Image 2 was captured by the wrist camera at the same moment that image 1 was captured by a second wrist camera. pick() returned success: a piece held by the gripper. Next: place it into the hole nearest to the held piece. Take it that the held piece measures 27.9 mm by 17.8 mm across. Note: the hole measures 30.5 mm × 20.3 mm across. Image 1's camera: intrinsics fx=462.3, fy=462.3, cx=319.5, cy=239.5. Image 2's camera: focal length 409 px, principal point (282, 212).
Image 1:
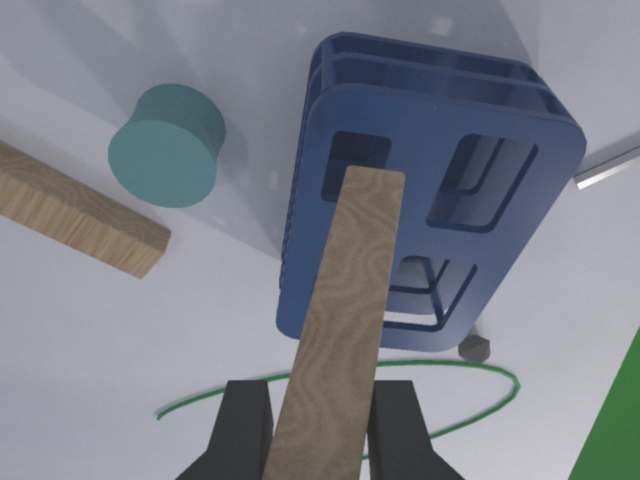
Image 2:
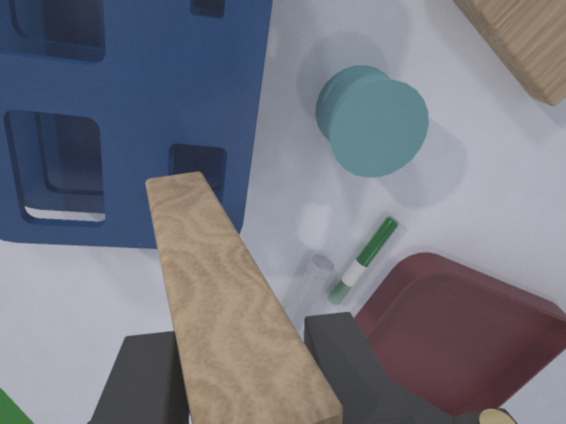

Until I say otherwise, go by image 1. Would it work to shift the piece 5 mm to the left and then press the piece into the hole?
No. Swing the piece's tail end 13° to the right and 4° nearer to the camera, pivoting on its tip. Roll it 9° clockwise, as seen from its tail end. Then make that move, and guide it straight in.
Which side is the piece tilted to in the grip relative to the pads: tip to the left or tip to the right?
Right
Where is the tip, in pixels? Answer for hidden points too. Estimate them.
(373, 199)
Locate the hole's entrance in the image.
(354, 171)
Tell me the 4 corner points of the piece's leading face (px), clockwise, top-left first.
(350, 165), (402, 172), (393, 229), (347, 222)
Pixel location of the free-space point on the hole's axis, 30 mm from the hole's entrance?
(359, 227)
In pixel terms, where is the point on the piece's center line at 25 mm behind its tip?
(360, 259)
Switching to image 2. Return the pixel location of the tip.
(179, 214)
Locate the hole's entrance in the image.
(196, 184)
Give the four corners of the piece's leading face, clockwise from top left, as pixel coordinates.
(148, 180), (199, 173), (208, 243), (161, 253)
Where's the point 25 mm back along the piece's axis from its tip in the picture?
(192, 249)
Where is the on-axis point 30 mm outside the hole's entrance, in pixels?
(193, 228)
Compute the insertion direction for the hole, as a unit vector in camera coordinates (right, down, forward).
[-0.14, -0.51, 0.85]
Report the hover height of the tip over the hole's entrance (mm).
18
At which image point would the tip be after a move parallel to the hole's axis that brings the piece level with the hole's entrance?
(183, 189)
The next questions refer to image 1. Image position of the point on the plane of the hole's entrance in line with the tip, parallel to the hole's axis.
(368, 167)
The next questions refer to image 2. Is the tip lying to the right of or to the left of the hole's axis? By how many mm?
5 mm left
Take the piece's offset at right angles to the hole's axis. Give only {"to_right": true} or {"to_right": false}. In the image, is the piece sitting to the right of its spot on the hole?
{"to_right": false}
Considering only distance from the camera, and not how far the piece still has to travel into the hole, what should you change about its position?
Move it closer to the camera
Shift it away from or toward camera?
Toward
